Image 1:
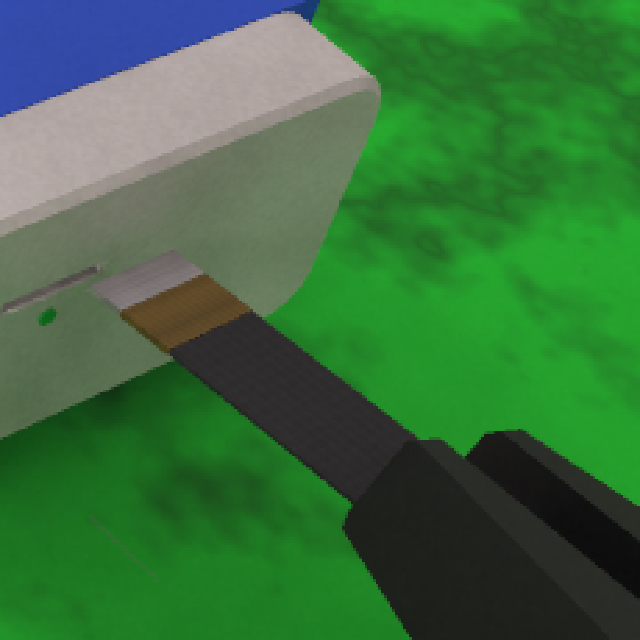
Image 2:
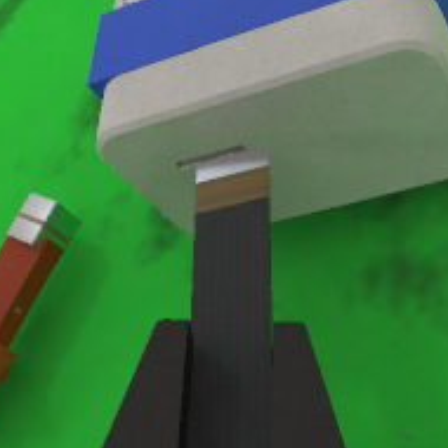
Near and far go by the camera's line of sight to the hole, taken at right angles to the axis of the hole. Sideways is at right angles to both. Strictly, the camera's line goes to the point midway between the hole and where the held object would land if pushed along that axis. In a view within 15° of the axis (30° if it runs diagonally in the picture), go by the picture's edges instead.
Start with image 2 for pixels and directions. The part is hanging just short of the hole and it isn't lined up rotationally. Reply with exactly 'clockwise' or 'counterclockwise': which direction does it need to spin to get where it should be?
counterclockwise

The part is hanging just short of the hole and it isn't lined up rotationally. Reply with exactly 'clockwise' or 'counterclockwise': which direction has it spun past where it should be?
clockwise

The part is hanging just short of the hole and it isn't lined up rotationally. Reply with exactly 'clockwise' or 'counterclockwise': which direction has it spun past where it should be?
clockwise

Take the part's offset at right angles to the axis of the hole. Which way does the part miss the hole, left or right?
right

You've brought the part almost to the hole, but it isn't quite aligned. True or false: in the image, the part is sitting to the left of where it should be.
False

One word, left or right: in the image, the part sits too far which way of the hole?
right

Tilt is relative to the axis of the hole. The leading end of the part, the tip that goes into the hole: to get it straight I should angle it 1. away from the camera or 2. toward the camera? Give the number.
2

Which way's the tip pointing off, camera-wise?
Away from the camera.

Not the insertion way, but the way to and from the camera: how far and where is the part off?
5.7 mm too close to the camera

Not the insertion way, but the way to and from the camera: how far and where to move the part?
5.7 mm farther from the camera

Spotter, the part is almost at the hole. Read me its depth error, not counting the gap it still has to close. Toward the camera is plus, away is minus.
+5.7 mm

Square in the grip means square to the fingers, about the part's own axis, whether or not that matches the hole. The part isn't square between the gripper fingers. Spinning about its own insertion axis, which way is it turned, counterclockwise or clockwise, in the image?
counterclockwise

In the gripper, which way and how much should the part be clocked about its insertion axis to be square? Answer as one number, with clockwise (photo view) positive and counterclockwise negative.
19.7°

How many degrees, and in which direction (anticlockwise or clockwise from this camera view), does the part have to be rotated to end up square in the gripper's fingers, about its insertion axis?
19.7°, clockwise

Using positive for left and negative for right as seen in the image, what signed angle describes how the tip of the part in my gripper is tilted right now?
1.6°
